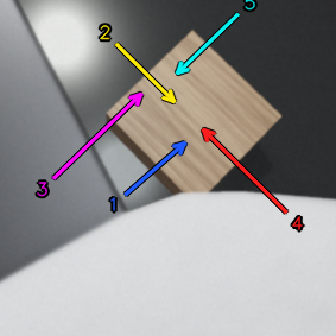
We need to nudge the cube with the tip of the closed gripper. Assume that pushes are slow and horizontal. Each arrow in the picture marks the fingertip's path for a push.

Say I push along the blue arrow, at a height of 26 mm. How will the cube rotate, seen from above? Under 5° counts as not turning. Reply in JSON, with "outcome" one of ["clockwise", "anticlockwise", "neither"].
{"outcome": "anticlockwise"}
